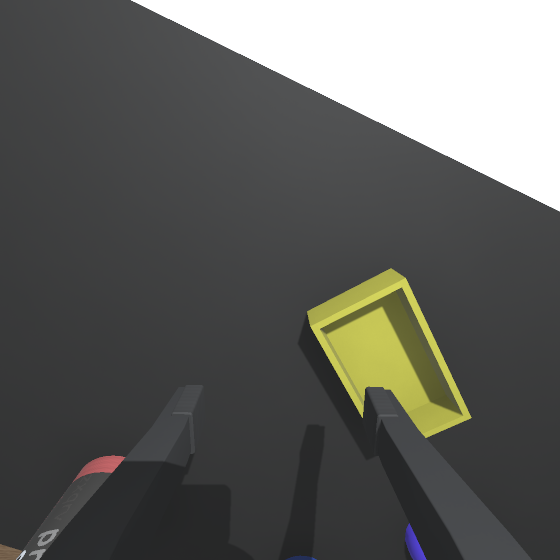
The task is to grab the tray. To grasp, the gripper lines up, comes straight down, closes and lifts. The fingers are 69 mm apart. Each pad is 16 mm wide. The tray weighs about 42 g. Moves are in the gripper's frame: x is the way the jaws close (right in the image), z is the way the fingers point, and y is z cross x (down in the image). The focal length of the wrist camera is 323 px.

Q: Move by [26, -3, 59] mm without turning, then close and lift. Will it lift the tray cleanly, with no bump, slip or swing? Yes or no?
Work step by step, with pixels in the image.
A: Open fingertips: [270, 339] and [383, 340]
Their height above the table: 19 mm
Way in: clear.
The fingers overlap it by 6 mm from their tips.
Width at the pads: 12 mm
Once gripped, the pads press on it head-on.
Weight: about 42 g
Center of mass: [385, 360], 47 mm horizontally from the middle of where it's gripped
The pads can hold that.
Answer: Yes

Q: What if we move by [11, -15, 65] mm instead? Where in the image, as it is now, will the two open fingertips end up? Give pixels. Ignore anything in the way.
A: [245, 317] and [357, 318]
